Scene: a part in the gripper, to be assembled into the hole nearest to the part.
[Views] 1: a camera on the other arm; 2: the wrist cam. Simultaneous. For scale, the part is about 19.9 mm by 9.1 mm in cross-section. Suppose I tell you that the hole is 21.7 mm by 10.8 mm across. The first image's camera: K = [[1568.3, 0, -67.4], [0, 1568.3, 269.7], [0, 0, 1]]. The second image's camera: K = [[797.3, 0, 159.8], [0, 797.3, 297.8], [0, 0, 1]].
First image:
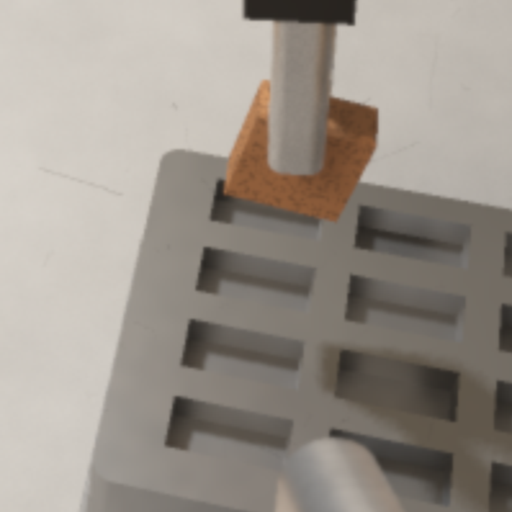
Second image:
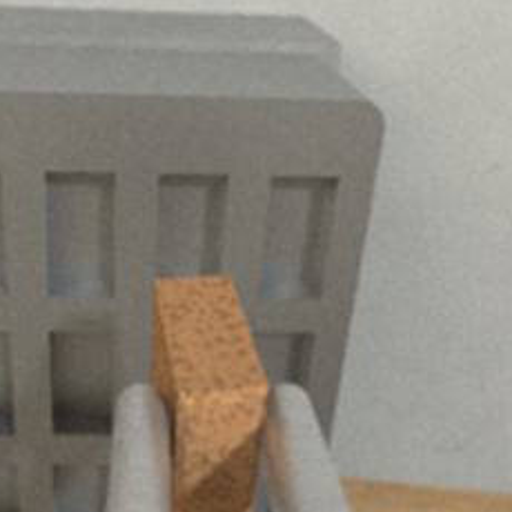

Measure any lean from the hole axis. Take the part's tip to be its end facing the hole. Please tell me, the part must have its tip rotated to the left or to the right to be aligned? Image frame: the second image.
To the right.
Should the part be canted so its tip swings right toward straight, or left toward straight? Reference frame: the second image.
Right
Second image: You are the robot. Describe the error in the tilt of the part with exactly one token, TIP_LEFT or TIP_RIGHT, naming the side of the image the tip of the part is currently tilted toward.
TIP_LEFT
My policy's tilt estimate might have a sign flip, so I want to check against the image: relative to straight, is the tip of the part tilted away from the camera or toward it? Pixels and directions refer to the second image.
The tip is tilted toward the camera.
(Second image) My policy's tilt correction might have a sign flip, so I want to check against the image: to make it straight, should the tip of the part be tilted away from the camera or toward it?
The tip should be tilted away from the camera.
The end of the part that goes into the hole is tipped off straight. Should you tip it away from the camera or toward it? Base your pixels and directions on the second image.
away
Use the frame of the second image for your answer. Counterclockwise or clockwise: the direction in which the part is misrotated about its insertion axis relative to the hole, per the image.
counterclockwise
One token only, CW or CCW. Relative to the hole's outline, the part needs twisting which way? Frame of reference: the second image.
CW
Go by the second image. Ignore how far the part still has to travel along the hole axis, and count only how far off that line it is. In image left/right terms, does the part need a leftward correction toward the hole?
No
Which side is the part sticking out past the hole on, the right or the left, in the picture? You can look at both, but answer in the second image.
left
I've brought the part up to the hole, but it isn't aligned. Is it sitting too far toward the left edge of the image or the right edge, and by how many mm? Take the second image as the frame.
The left edge, 3 mm
